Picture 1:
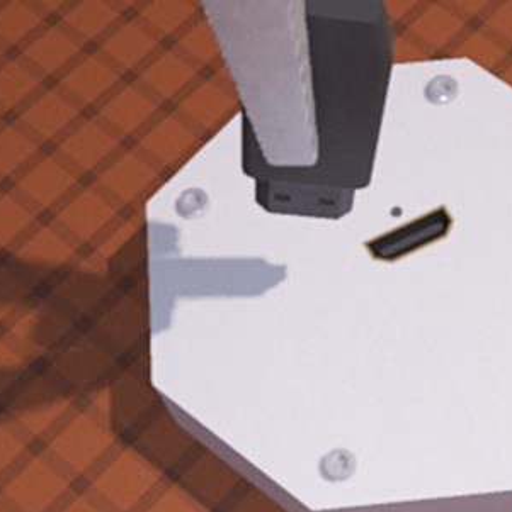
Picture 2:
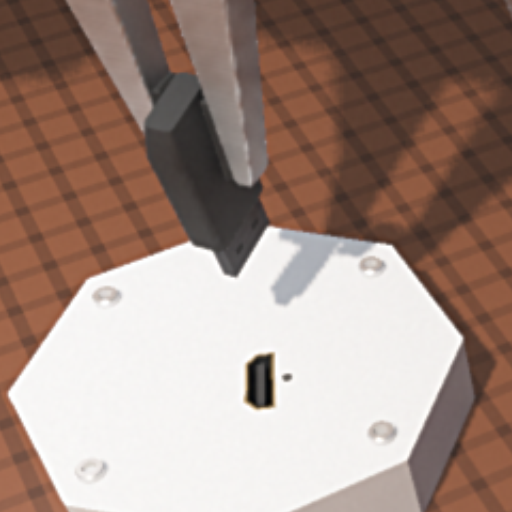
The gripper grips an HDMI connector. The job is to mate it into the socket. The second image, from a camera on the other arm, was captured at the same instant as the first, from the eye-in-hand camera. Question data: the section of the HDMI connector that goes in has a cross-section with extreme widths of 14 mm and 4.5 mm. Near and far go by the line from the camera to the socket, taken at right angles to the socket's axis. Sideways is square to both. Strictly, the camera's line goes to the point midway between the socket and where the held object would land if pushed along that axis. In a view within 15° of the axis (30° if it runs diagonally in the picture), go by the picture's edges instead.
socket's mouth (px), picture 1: [411, 236]
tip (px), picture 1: [303, 204]
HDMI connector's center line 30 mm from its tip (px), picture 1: [317, 47]
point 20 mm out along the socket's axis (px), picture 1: [410, 160]
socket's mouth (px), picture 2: [259, 381]
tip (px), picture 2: [243, 248]
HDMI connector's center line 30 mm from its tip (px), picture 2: [189, 133]
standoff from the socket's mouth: 18.7 mm
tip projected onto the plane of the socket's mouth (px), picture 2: [268, 321]
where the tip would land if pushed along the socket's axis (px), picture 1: [316, 272]

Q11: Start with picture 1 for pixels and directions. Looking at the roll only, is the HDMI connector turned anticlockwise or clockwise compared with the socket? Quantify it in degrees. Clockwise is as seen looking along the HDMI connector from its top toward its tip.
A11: clockwise, 29 degrees

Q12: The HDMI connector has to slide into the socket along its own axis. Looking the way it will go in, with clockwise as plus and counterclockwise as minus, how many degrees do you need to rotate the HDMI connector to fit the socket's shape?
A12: -29°

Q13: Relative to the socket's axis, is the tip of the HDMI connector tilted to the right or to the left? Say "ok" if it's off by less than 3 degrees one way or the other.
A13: left

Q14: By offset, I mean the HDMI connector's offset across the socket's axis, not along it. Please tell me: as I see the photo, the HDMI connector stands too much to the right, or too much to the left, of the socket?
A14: Too much to the left

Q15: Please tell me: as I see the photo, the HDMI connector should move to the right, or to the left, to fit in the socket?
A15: To the right

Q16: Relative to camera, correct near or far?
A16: Far

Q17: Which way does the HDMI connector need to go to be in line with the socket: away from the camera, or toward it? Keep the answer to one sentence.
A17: It needs to go away from the camera.
